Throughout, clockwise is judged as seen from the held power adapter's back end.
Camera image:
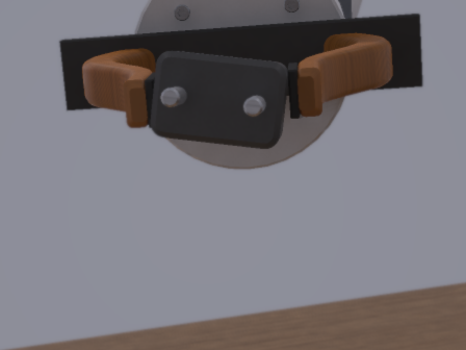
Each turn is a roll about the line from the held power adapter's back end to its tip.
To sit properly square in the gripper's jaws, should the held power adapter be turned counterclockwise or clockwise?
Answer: Clockwise
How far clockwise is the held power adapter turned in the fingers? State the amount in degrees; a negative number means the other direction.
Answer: -10.1
